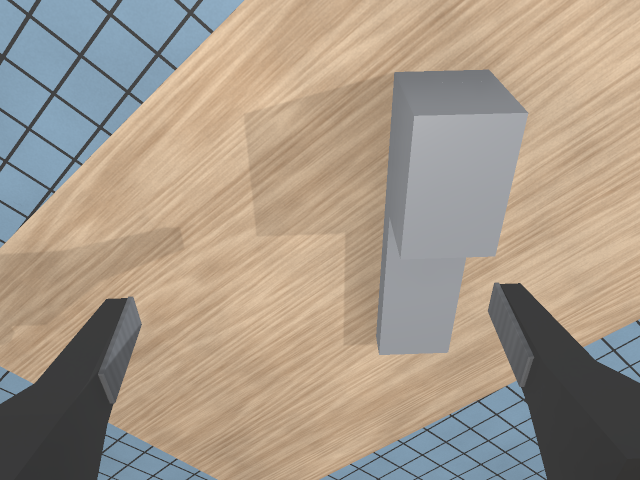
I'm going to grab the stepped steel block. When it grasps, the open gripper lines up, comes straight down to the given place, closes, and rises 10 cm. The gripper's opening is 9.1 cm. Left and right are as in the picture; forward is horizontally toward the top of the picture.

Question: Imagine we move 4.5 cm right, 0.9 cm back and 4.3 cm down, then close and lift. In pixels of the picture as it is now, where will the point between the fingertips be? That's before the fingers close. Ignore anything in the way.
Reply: (446, 234)

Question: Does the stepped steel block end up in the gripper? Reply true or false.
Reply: true

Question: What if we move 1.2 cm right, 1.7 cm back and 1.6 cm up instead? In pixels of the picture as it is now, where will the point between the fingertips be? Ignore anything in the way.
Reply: (363, 397)

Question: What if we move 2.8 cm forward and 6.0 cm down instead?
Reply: (309, 111)
